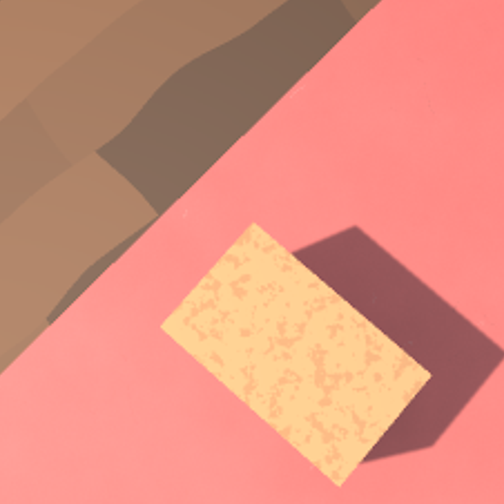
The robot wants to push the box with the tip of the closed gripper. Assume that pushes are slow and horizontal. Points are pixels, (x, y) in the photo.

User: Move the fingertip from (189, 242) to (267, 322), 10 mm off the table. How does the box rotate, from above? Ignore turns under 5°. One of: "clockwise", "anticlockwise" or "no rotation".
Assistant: no rotation
